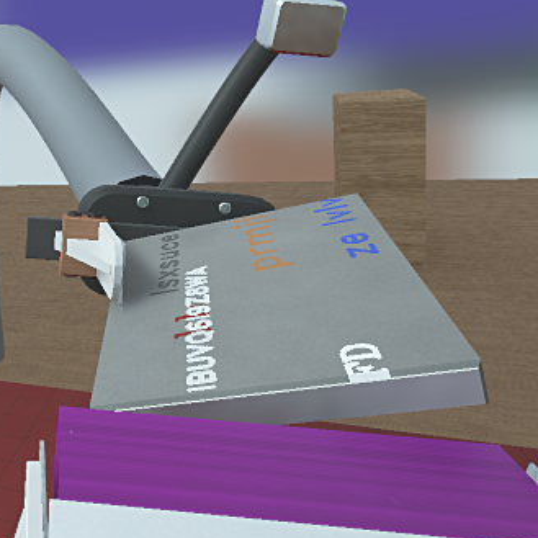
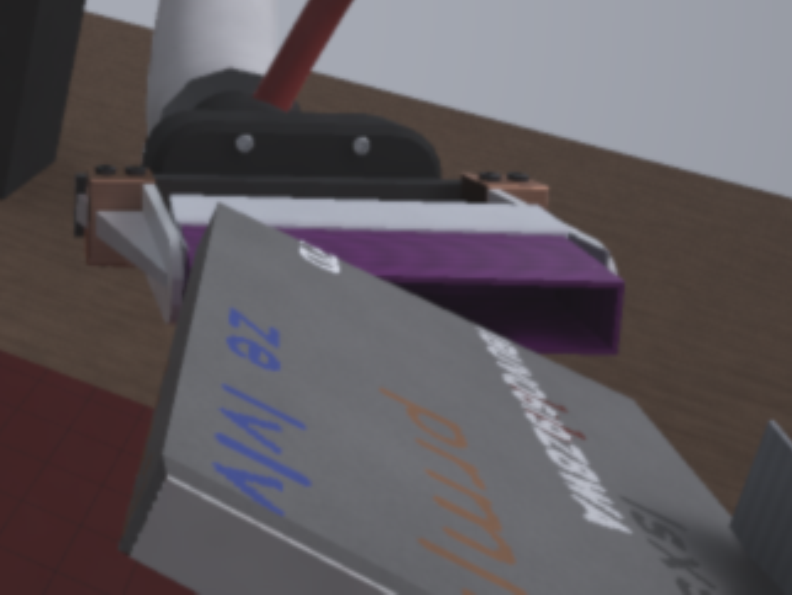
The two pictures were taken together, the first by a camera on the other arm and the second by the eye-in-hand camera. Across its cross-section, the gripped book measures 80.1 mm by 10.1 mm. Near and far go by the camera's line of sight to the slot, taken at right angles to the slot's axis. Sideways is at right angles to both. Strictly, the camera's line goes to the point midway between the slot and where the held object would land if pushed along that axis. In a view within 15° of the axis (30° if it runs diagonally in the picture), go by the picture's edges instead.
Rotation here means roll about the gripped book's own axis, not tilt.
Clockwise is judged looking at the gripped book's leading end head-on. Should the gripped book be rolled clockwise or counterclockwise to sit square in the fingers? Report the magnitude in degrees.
Clockwise, 22°
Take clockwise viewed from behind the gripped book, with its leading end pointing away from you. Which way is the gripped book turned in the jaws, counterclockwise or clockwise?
Clockwise
